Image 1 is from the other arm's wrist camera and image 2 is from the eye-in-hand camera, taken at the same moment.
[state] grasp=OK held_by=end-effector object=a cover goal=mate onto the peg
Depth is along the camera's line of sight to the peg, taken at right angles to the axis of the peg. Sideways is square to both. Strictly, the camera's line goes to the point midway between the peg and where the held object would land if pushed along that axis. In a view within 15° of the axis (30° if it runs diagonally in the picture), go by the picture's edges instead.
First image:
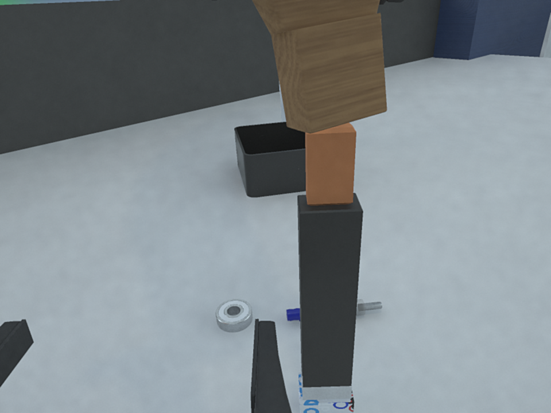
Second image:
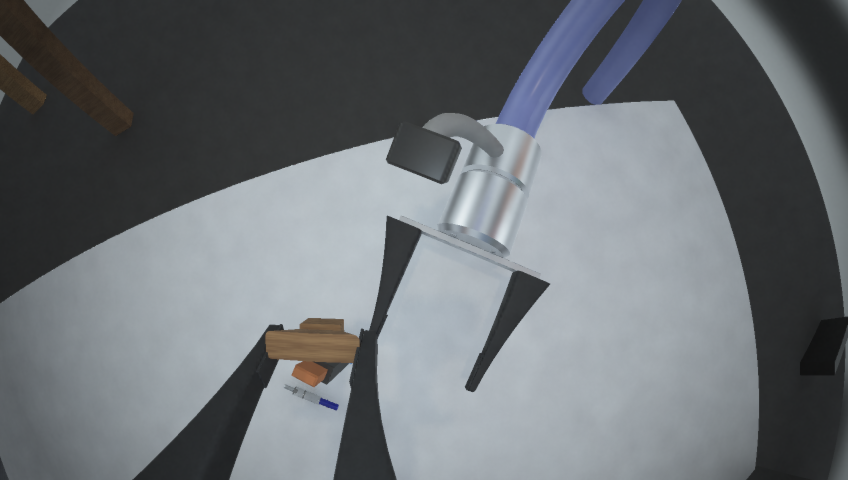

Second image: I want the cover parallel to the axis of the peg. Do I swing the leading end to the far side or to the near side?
near side
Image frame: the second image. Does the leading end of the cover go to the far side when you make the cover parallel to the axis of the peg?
no
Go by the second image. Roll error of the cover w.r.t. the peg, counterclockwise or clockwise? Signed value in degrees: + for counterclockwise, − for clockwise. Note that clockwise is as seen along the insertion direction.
24
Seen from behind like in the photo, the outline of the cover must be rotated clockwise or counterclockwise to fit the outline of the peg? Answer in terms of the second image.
clockwise
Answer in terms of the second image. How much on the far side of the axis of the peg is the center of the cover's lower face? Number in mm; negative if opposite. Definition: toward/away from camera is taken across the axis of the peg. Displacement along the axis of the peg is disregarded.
-29
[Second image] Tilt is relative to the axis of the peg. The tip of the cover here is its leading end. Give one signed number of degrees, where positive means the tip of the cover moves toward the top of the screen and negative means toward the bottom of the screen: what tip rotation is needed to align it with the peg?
-9
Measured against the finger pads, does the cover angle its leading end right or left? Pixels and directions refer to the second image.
left
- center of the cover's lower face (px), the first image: [336, 119]
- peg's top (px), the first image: [330, 125]
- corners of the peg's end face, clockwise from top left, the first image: [309, 124], [349, 122], [351, 127], [310, 129]
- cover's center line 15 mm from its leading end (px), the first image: [328, 53]
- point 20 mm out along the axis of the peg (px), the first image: [331, 63]
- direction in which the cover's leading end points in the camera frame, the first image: [0.18, 0.90, 0.39]
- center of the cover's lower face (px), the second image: [325, 329]
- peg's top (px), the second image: [304, 376]
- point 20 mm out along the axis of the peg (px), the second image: [293, 383]
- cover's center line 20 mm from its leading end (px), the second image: [320, 336]
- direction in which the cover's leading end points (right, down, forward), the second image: [-0.16, 0.10, 0.98]
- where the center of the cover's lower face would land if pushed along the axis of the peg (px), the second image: [330, 328]
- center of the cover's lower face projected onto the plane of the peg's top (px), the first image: [334, 165]
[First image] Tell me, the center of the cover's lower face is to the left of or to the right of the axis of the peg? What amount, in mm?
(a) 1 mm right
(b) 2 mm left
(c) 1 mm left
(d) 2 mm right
d
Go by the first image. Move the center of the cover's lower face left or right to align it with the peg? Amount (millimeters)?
left, 2 mm
